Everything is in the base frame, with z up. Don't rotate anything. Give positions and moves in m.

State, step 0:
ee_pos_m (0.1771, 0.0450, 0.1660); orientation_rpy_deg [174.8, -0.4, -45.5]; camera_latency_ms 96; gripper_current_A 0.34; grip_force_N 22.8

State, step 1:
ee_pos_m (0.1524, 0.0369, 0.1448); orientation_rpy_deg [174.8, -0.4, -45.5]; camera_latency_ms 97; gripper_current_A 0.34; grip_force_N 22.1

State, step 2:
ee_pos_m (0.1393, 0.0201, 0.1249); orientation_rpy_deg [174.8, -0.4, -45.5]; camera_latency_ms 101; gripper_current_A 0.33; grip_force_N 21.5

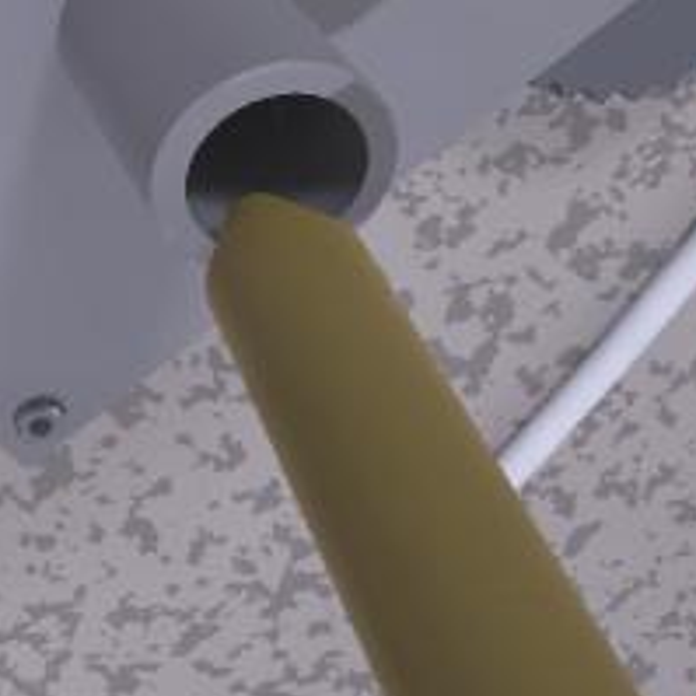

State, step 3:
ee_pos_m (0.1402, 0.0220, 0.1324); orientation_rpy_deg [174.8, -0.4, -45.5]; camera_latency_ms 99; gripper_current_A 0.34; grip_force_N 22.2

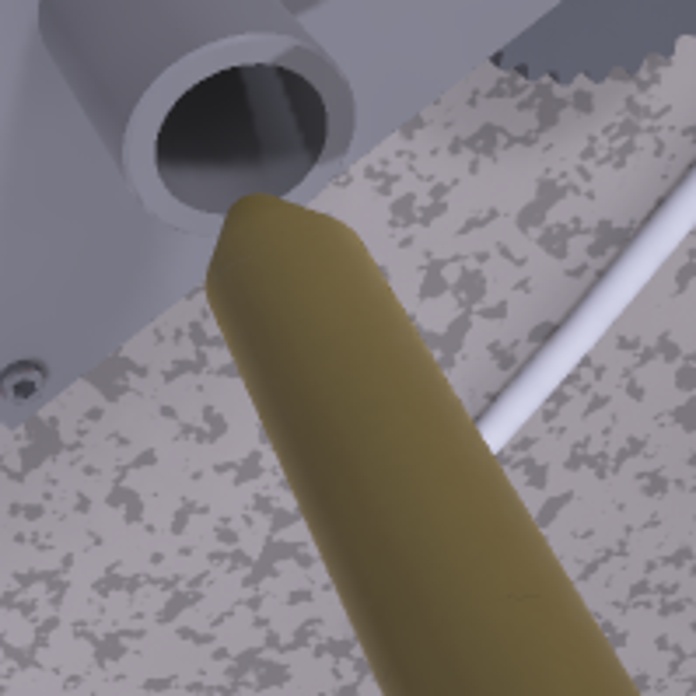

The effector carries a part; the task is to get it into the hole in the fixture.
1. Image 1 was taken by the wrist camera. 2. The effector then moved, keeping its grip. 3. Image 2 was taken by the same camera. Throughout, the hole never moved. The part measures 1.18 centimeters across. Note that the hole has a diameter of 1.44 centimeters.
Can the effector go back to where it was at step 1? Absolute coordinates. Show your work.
Now at (0.1402, 0.0220, 0.1324)
Move by (0.0122, 0.0149, 0.0124)
x: 0.1402 + 0.0122 = 0.1524
y: 0.0220 + 0.0149 = 0.0369
z: 0.1324 + 0.0124 = 0.1448
So: (0.1524, 0.0369, 0.1448)
